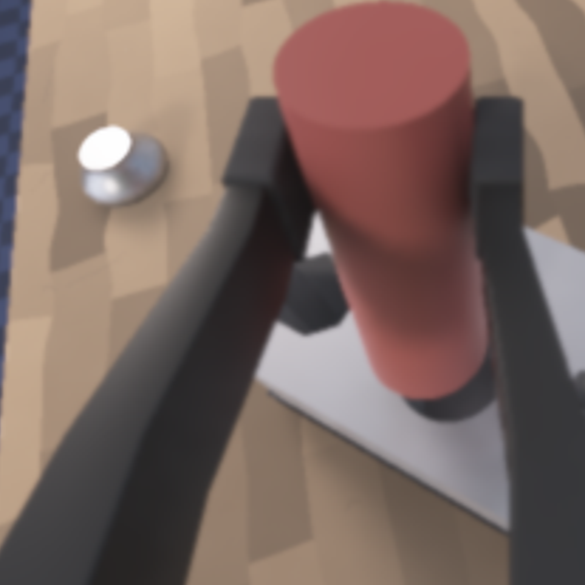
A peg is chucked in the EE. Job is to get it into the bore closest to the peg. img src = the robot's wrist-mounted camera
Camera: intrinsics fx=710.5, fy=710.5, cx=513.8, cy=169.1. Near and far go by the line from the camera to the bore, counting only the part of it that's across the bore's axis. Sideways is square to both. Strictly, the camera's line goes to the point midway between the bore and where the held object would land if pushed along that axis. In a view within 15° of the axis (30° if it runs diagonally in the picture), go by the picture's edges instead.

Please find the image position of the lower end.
(427, 340)
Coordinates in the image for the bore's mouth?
(451, 362)
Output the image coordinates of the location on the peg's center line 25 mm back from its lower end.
(417, 288)
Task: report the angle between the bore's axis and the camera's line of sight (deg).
19
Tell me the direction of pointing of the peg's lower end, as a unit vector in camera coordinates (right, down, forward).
[0.00, 0.66, 0.75]
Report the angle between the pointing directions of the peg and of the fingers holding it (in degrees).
90
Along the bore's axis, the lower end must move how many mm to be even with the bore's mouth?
12.3 mm
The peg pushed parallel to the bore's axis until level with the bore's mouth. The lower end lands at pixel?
(435, 355)
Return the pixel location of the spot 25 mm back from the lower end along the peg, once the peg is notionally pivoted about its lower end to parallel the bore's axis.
(407, 305)
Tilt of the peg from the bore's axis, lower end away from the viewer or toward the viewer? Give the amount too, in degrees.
6° toward
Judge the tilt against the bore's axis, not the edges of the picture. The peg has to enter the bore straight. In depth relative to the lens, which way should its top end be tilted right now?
Toward the lens
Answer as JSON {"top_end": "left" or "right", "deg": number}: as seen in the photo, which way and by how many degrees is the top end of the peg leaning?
{"top_end": "right", "deg": 8}
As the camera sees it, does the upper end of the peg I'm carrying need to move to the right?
No
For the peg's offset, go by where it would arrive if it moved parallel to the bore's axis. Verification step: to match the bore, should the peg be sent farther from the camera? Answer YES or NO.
NO
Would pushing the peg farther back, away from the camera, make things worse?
Yes
